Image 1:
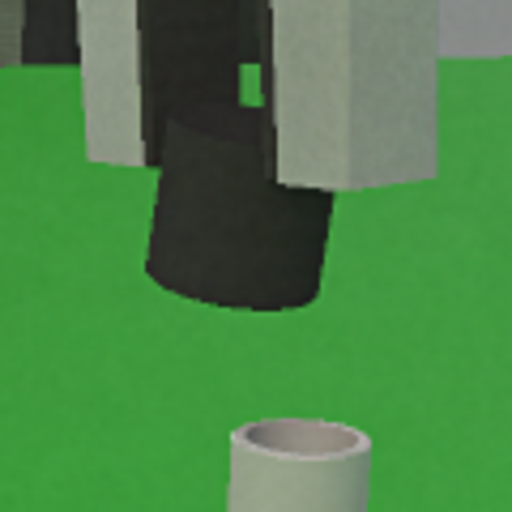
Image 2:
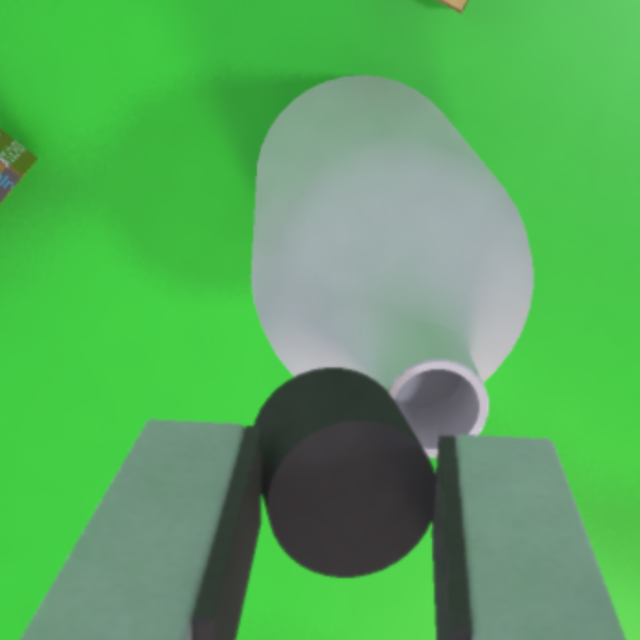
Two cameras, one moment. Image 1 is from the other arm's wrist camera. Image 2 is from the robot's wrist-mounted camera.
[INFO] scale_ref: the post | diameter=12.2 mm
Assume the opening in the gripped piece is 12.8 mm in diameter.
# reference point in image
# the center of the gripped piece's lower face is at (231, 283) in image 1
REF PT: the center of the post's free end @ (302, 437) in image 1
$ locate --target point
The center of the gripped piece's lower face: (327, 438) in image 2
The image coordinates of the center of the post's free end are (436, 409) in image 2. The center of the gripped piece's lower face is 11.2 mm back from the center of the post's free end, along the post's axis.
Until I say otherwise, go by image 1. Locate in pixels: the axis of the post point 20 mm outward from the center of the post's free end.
(314, 215)

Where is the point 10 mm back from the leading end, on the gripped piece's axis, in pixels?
(248, 178)

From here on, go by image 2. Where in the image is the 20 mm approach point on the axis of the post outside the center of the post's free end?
(462, 490)

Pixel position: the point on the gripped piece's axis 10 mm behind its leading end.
(344, 478)

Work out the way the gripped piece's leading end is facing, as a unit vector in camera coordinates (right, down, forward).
[-0.22, -0.32, 0.92]

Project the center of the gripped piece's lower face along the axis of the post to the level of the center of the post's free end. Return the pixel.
(323, 397)

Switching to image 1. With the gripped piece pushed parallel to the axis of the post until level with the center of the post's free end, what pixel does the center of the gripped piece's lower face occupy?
(225, 400)

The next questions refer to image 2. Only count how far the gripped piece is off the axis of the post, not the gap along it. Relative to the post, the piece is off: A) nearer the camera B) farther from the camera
A

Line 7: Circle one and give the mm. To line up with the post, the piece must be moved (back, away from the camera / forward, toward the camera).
Back, away from the camera, 4.5 mm

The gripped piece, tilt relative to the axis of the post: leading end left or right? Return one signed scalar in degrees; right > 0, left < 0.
-7.0

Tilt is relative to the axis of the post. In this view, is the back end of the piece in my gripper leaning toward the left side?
No

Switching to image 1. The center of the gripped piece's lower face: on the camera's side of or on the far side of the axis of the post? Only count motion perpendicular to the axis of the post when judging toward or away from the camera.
far side

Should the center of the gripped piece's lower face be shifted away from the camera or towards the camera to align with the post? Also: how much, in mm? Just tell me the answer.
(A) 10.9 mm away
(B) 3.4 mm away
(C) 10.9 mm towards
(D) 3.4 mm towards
C
